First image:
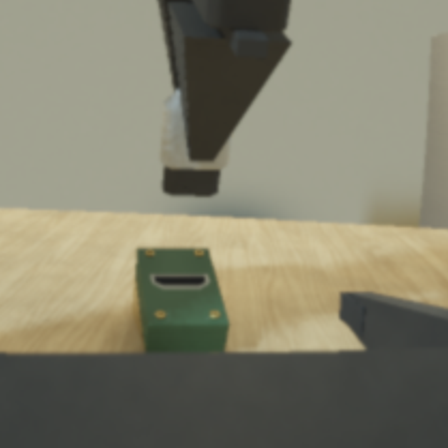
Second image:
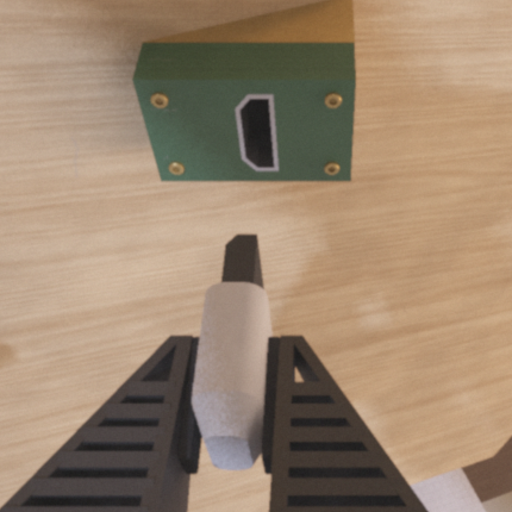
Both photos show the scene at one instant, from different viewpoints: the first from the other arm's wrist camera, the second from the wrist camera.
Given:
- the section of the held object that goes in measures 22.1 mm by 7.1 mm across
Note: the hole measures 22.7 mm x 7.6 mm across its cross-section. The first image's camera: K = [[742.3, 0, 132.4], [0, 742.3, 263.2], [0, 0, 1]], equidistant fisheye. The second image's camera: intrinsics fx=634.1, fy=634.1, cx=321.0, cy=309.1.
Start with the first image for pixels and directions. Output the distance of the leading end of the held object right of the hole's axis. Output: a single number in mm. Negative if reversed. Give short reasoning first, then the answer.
Leading end at x=190, y=192, hole at x=180, y=281
Gap along the axis ≈ 44.3 mm
Pushed straight in, it lands at x=179, y=281
Its miss has a component of 0.6 px left
Scale that way ≈ 2.32 px/mm
Offset = 0.6 / 2.32 = 0.3 mm
Answer: -0.3
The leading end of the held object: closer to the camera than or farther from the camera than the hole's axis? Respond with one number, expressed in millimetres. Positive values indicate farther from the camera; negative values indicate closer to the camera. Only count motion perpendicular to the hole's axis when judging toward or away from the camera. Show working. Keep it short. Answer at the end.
The first image: leading end at x=190, y=192, hole at x=180, y=281
The second image: leading end at x=245, y=266, hole at x=257, y=134
Let g be the gap along the axis, d the offset away from the first image's camera, and s the offset to the right in the first image
s ≈ -0.3 mm
In the first image it looks 35.3 mm out along the axis: 0.8 g + 0.6 d = 35.3
In the second image it looks -0.1 mm across the axis (right is positive): 1.0 d - 0.05 s = -0.1
Solving: g = 44.2 mm, d = -0.1 mm
Answer: -0.1
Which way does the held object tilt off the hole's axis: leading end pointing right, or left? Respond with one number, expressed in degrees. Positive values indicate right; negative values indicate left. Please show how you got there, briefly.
Leading end at x=190, y=192
10 mm back along its center line: x=192, y=170
If it were straight, that would be at x=192, y=170
The difference has a component of 0.0 px right
At about 2.57 px/mm, that's 0.0 / 2.57 = 0.0 mm
Its back end leans asin(0.0 / 10) = 0° that way
Answer: 0
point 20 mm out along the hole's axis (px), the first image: x=185, y=242
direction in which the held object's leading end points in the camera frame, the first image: [-0.06, 0.81, 0.59]
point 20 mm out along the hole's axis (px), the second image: x=252, y=189
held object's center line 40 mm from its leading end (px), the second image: x=231, y=434
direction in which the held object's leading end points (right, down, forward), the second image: [0.00, -0.82, 0.57]
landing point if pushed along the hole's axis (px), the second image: x=257, y=134
